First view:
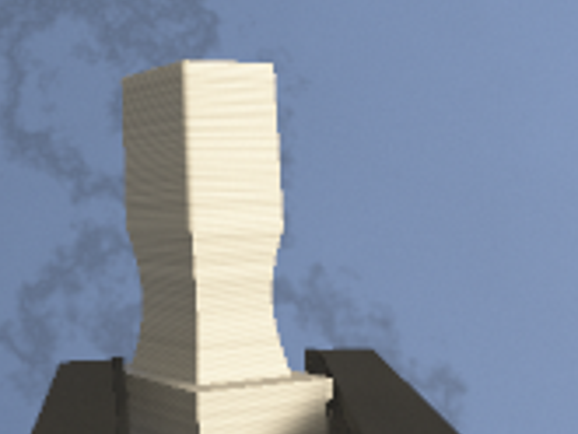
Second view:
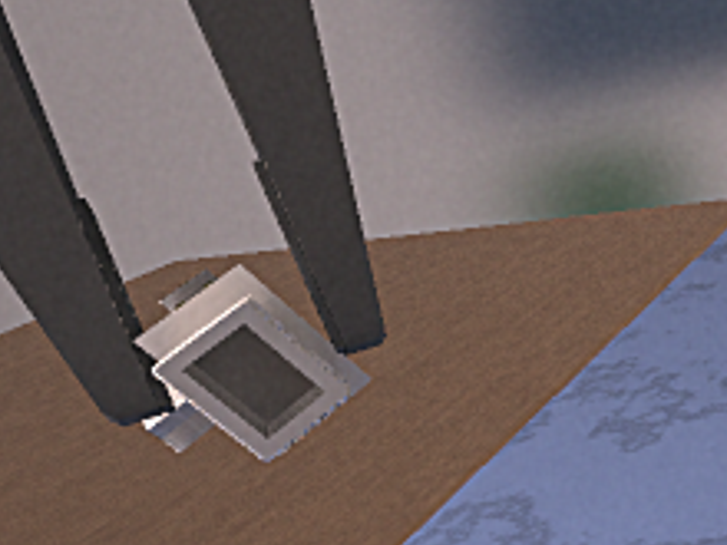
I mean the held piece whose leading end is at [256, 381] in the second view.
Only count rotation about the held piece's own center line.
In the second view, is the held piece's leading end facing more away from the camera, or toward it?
toward
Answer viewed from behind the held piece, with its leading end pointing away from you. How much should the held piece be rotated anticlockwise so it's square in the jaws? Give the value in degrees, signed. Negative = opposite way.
+24
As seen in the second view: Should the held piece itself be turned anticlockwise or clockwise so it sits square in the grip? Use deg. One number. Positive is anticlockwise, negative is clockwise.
-24
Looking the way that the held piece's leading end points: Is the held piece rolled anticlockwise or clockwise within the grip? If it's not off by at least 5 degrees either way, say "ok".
clockwise
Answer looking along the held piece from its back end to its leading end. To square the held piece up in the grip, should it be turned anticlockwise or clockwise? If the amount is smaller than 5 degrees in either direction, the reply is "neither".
anticlockwise
